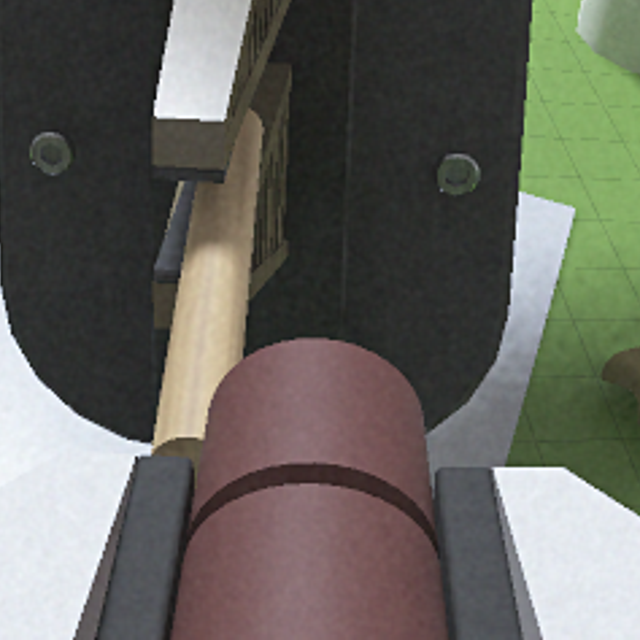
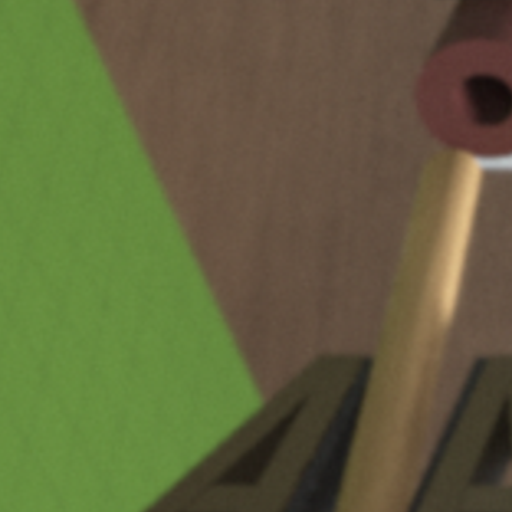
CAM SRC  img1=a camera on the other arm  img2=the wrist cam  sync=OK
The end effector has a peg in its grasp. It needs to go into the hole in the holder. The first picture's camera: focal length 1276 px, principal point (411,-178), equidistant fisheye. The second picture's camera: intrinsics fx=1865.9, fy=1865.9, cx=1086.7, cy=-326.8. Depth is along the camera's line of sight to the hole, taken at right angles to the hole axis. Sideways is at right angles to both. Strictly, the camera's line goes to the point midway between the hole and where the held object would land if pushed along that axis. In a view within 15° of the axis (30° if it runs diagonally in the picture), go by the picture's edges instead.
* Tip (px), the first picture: (191,467)
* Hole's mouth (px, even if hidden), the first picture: (315,429)
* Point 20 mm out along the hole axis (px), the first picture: (321,245)
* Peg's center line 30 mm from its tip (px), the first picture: (230,164)
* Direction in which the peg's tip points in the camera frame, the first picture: [0.06, 0.25, -0.97]
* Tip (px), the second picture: (452,172)
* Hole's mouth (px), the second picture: (485,100)
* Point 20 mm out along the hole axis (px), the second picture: (402,280)
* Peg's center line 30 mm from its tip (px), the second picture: (379,484)
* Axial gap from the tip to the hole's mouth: 0.4 mm
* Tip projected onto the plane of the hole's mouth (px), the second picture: (453,169)
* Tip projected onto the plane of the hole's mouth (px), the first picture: (190,472)
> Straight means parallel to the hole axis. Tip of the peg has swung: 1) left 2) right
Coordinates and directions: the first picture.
2
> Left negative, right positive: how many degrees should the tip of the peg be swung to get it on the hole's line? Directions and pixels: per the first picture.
-2°
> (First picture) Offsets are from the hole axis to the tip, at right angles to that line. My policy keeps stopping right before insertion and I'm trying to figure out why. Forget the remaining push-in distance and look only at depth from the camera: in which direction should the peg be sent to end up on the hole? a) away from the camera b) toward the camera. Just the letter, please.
b
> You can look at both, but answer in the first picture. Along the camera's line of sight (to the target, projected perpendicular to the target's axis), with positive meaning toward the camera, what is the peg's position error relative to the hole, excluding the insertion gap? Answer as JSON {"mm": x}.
{"mm": -3.4}
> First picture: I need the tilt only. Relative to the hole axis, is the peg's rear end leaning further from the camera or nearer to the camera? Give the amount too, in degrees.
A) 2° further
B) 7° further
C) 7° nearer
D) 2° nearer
C
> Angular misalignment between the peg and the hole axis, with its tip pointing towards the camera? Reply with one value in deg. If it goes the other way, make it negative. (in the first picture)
-7
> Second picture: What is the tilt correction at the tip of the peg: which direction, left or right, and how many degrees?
Right, 7°
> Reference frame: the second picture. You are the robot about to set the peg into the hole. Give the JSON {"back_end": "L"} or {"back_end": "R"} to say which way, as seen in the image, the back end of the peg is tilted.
{"back_end": "R"}
